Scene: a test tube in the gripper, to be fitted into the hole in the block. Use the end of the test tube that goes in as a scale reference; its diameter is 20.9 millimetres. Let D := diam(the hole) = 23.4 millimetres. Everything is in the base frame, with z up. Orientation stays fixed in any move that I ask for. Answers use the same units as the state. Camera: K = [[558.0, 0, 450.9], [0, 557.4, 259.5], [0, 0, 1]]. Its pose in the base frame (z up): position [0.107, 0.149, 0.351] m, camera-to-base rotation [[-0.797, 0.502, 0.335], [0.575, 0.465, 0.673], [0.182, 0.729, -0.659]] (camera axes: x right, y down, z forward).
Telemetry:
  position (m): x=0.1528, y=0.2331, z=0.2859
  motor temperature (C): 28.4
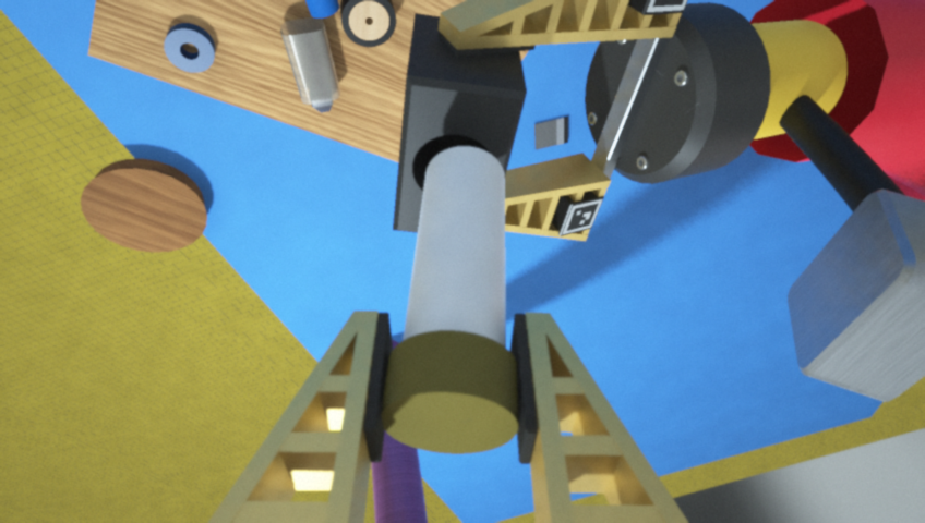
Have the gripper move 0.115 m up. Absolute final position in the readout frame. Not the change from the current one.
x=0.1528, y=0.2331, z=0.4009

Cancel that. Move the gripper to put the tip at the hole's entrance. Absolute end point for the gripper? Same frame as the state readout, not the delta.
x=0.1571, y=0.2365, z=0.2763
